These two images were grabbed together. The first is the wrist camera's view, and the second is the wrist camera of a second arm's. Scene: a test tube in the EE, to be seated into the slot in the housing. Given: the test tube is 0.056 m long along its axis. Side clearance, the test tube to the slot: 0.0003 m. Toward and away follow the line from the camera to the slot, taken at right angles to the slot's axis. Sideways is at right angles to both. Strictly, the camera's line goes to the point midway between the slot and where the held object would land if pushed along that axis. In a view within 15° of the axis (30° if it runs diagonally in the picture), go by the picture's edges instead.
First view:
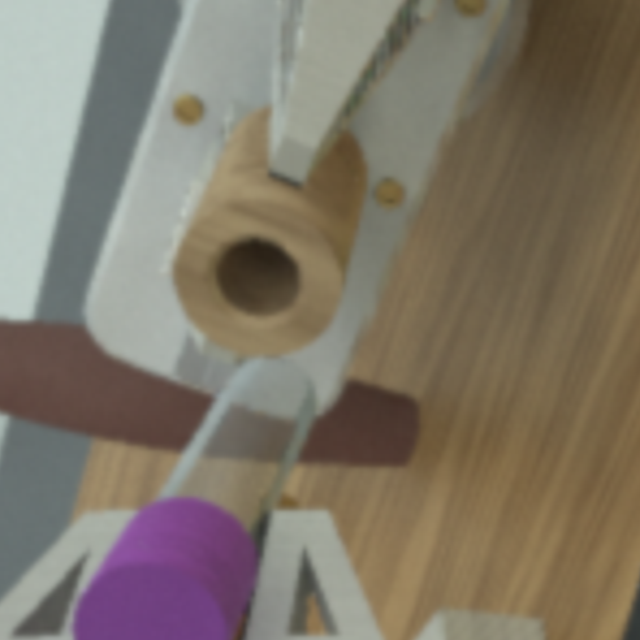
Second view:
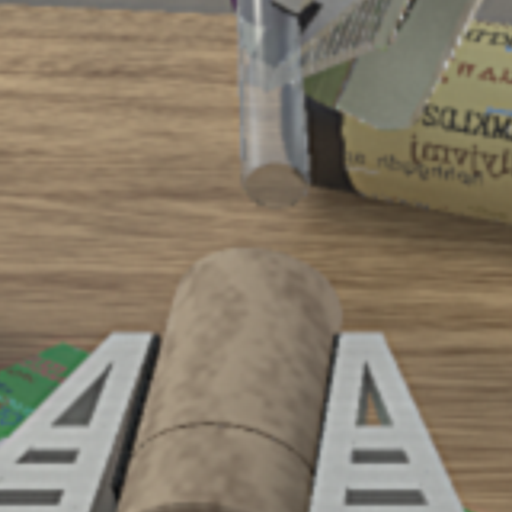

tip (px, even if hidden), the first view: [273, 397]
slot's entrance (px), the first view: [257, 281]
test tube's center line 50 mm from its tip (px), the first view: [168, 599]
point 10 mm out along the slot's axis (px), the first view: [244, 318]
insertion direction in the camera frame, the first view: [-0.02, -0.51, 0.86]
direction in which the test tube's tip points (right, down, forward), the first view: [-0.01, -0.36, 0.93]
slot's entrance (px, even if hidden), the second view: [259, 310]
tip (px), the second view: [276, 186]
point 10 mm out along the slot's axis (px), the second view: [270, 253]
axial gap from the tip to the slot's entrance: 29.5 mm
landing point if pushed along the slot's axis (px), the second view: [243, 342]
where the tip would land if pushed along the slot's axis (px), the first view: [307, 279]
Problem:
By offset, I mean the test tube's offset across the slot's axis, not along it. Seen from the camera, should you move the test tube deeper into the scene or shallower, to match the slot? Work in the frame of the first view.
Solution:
Deeper
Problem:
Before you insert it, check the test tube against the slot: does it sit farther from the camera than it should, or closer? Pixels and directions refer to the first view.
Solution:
Closer
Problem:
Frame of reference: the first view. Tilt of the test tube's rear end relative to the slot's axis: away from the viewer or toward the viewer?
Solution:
toward
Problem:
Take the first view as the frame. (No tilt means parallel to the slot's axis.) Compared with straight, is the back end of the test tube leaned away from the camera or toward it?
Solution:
Toward the camera
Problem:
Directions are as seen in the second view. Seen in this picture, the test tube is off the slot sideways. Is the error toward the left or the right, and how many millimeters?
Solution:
Toward the left, 1.1 mm
